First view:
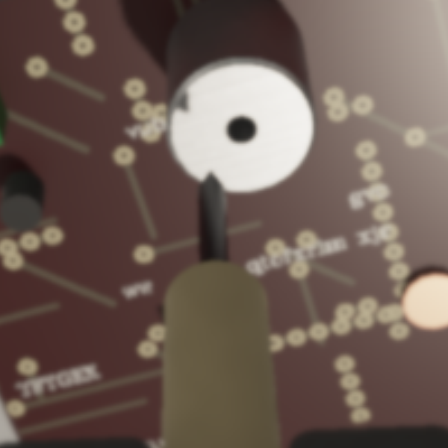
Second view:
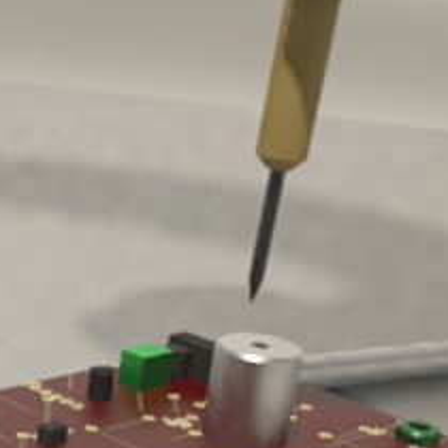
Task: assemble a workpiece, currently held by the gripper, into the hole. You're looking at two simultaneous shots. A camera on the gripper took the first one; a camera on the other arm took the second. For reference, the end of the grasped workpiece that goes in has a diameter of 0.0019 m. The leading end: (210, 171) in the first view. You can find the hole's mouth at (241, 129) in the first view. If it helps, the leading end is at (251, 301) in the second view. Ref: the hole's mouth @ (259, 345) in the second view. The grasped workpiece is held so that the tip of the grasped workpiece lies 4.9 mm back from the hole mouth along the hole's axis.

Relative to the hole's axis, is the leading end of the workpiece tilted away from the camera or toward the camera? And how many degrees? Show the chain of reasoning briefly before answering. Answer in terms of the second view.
If it were straight, the workpiece would be seen about 75° from end-on
It's seen about 77° from end-on
Its back end leans 77 - 75 = 2° away from the camera, so its leading end points toward the camera
Answer: Toward, 2°

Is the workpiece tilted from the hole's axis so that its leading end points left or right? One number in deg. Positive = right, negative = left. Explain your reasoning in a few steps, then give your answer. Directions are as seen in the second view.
Leading end at (251, 301)
30 mm back along its center line: (303, 45)
If it were straight, that would be at (295, 45)
The difference has a component of 8.0 px right
At about 9.02 px/mm, that's 8.0 / 9.02 = 0.9 mm
Its back end leans asin(0.9 / 30) = 2° that way, so its leading end points left
Answer: -2

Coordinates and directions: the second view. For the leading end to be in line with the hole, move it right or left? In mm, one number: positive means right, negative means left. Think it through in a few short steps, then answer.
Leading end at (251, 301), hole at (259, 345)
Gap along the axis ≈ 4.9 mm
Pushed straight in, it lands at (244, 339)
Its miss has a component of 15.8 px left
Scale that way ≈ 8.25 px/mm
Offset = 15.8 / 8.25 = 1.9 mm
Answer: 1.9

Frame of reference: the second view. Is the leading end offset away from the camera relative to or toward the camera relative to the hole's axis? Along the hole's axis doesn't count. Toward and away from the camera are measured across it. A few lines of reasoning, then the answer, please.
The second view: leading end at (251, 301), hole at (259, 345)
The first view: leading end at (210, 171), hole at (241, 129)
Let g be the gap along the axis, d the offset away from the second view's camera, and s the offset to the right in the second view
s ≈ -1.9 mm
In the second view it looks 5.1 mm out along the axis: 0.96 g + 0.29 d = 5.1
In the first view it looks -2.3 mm across the axis (right is positive): -0.74 d + 0.67 s = -2.3
Solving: g = 4.9 mm, d = 1.4 mm
Answer: Away

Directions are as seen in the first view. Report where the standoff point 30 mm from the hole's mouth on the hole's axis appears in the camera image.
(261, 380)

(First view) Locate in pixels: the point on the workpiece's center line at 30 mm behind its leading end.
(220, 428)

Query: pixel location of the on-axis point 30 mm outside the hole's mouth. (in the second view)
(304, 93)

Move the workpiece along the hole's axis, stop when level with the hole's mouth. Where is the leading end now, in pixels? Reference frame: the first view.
(209, 138)
